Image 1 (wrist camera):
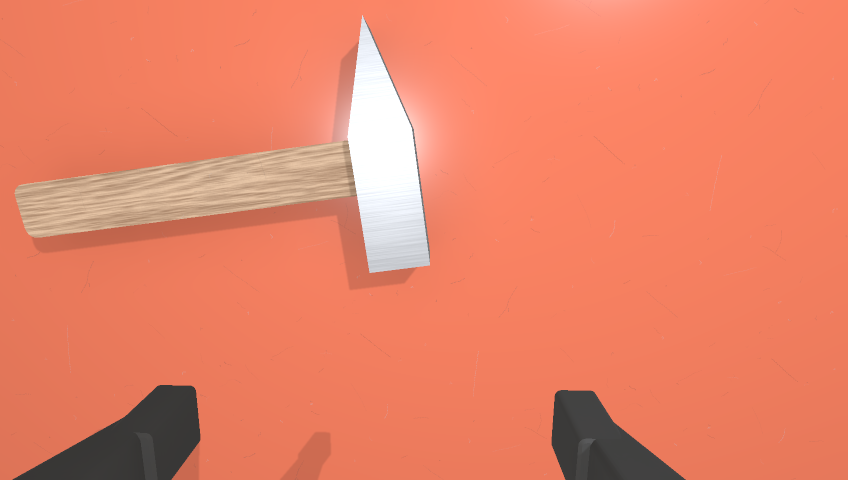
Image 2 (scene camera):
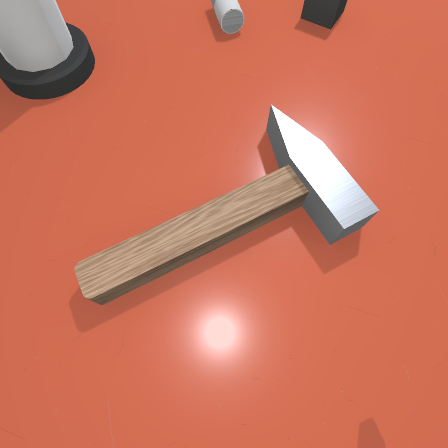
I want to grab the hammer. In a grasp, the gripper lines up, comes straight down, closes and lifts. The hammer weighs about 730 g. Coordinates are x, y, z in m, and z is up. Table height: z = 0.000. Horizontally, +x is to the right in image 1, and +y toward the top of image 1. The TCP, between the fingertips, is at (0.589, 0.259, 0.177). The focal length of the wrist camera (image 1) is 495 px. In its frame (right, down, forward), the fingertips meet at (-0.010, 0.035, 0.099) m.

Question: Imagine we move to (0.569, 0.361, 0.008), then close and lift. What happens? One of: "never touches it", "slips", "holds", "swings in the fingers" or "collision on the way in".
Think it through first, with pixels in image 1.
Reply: Open fingertips: (295, 34) and (440, 35)
Their height above the table: 0.008 m
Way in: clear.
The fingers overlap it by 0.022 m from their tips.
Width at the pads: 0.005 m
Once gripped, the pads press on it about 15° from head-on.
Weight: about 730 g
Center of mass: (371, 172), 0.066 m horizontally from the middle of where it's gripped
That's more twist than the pads can resist.
Answer: swings in the fingers
